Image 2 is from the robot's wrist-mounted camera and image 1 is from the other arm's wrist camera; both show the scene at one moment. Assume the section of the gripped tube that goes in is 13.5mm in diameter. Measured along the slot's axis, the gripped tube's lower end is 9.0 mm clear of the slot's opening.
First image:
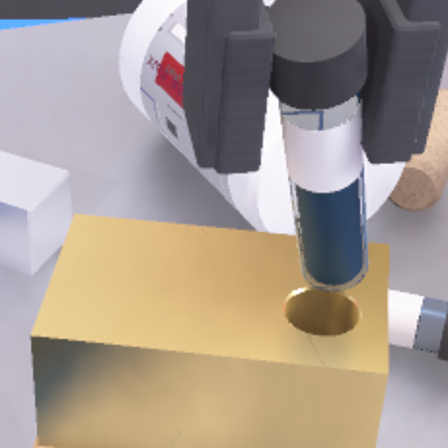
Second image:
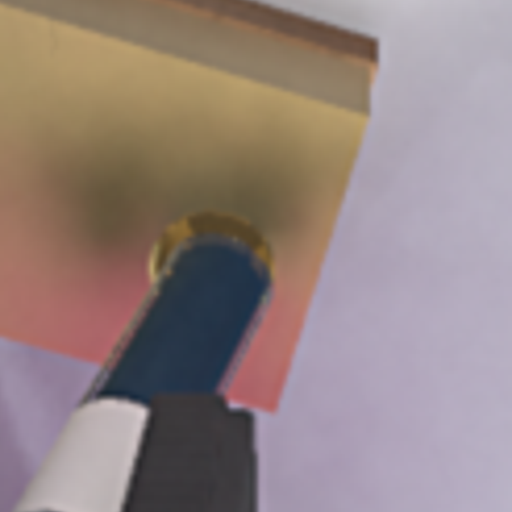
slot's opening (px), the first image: (322, 310)
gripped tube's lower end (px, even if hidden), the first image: (334, 266)
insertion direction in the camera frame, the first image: [-0.02, 0.78, 0.63]
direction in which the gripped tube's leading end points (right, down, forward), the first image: [0.17, 0.54, 0.83]
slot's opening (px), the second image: (212, 270)
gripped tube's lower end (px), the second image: (223, 275)
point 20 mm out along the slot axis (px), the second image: (194, 326)
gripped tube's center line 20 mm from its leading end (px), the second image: (167, 376)
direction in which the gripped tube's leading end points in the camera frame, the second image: [0.21, -0.54, 0.81]
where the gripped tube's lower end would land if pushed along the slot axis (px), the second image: (230, 251)
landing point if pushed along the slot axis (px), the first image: (329, 301)
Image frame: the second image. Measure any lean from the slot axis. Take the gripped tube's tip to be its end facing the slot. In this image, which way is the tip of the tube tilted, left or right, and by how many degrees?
Right, 7.5 degrees
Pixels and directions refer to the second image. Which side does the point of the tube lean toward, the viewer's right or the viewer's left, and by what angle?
The viewer's right, 7.5°
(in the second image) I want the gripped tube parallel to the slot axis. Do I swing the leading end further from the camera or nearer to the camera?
further
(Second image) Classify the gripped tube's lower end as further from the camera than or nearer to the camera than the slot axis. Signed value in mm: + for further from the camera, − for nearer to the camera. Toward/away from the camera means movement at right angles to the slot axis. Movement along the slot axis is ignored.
-3.1
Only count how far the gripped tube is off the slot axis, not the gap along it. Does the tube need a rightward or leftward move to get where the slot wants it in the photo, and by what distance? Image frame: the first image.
Leftward, 1.4 mm
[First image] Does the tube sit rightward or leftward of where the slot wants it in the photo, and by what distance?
Rightward, 1.4 mm
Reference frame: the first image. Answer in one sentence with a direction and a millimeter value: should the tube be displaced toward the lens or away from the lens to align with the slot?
It should be displaced 3.1 mm toward the lens.
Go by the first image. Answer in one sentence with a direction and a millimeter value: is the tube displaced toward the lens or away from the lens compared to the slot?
It is displaced 3.1 mm away from the lens.
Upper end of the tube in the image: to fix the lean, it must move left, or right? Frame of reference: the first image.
right
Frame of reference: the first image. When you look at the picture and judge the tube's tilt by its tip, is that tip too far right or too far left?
The tip is too far right.
